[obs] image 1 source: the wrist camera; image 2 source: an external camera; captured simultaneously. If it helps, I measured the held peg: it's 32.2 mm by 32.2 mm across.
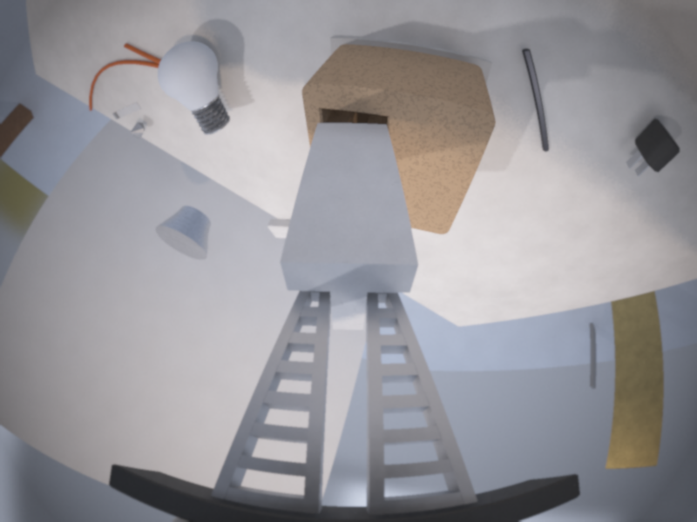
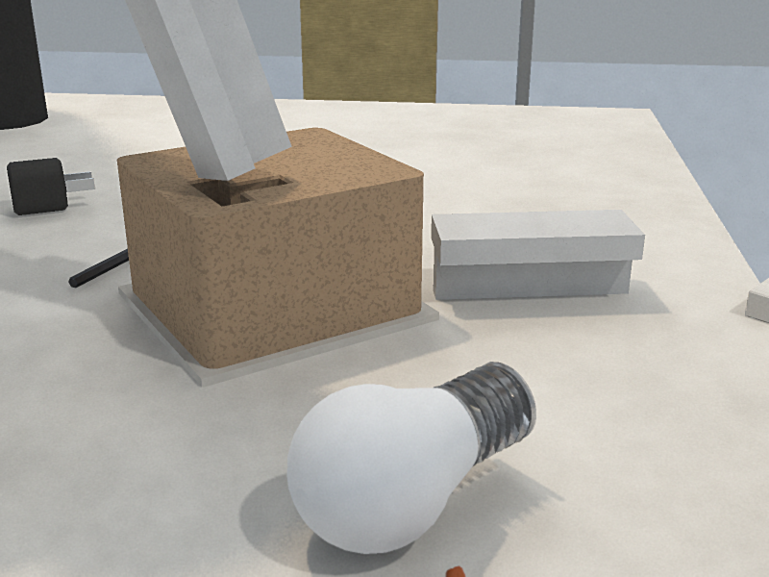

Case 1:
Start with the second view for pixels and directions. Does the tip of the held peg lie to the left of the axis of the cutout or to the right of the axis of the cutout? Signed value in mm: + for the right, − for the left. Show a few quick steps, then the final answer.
Tip at (250, 162), cutout at (246, 185)
Gap along the axis ≈ 8.4 mm
Pushed straight in, it lands at (251, 184)
Its miss has a component of 5.6 px to the right
Scale that way ≈ 2.67 px/mm
Offset = 5.6 / 2.67 = 2.1 mm
Answer: 2.1

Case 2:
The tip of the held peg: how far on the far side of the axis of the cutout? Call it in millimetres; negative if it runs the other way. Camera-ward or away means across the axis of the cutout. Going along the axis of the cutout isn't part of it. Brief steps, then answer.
The second view: tip at (250, 162), cutout at (246, 185)
The first view: tip at (351, 153), cutout at (353, 138)
Let g be the gap along the axis, d the offset away from the second view's camera, and s the offset to the right in the second view
s ≈ 2.1 mm
In the second view it looks 8.6 mm out along the axis: 0.95 g + 0.3 d = 8.6
In the first view it looks 1.7 mm across the axis (right is positive): 0.99 d - 0.1 s = 1.7
Solving: g = 8.4 mm, d = 1.9 mm
Answer: 1.9

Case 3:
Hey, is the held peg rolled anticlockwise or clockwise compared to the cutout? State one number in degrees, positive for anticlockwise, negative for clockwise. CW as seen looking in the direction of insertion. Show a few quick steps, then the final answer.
Across its tip, its midline runs from (212, 179) to (286, 146)
Matched to the cutout, that would run from (212, 179) to (286, 146)
So it's rolled about 0°
Answer: 0

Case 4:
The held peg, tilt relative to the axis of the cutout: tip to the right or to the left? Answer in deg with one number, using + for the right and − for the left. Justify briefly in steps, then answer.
Tip at (250, 162)
50 mm back along its center line: (199, 32)
If it were straight, that would be at (242, 25)
The difference has a component of 43.5 px to the left
At about 2.85 px/mm, that's 43.5 / 2.85 = 15.3 mm
Its rear end leans asin(15.3 / 50) = 18° that way, so its tip points to the right
Answer: 18

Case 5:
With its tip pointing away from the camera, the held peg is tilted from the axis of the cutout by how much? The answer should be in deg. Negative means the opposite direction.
-7

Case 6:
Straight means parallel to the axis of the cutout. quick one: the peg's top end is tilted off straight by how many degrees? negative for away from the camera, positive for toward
-7°
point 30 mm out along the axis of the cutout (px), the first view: (337, 178)
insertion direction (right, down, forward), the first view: [0.25, -0.86, 0.45]
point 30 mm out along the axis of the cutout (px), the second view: (241, 106)
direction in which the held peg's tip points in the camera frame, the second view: [0.32, 0.89, 0.32]
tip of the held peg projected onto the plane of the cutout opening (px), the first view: (355, 143)
